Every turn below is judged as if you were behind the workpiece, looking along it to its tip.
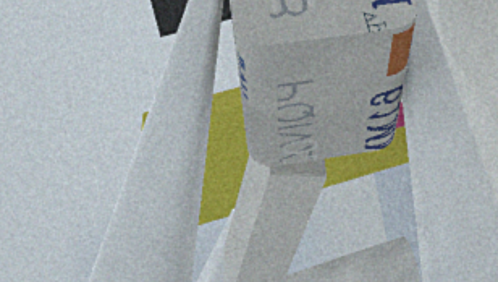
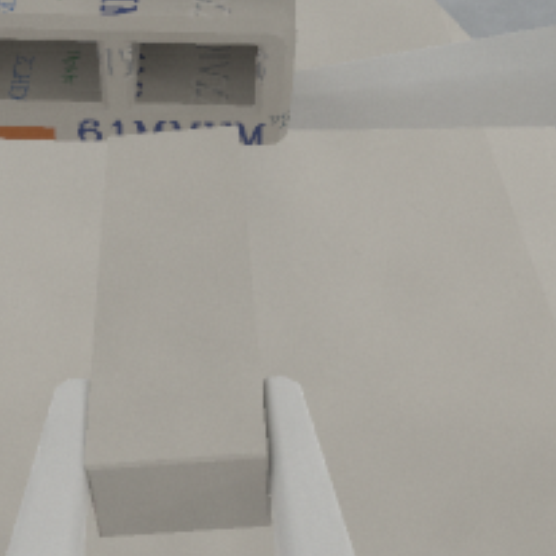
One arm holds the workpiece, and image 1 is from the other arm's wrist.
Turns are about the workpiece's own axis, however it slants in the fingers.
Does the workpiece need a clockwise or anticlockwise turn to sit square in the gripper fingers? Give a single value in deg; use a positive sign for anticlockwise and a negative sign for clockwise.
-4.9
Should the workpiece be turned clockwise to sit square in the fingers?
Yes
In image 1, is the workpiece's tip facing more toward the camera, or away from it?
Toward
